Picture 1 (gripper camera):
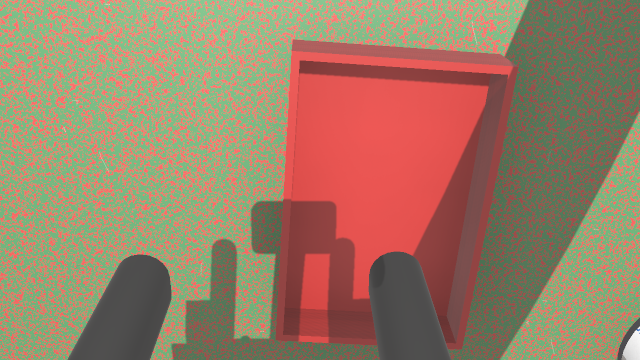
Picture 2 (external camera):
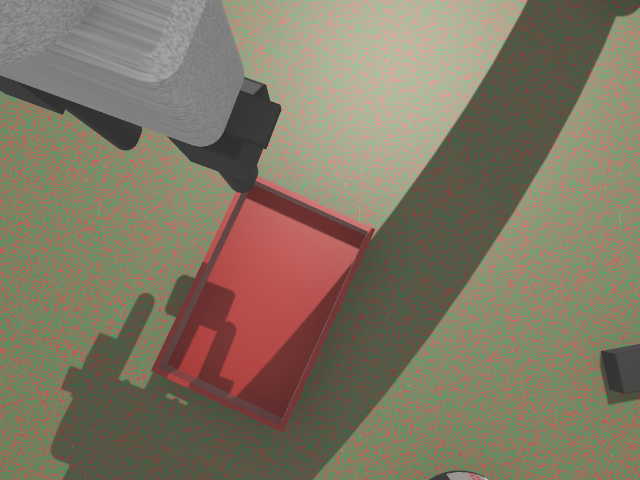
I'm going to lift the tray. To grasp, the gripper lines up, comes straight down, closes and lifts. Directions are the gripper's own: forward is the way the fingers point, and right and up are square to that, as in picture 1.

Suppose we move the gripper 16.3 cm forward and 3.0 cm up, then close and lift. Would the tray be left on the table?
Yes
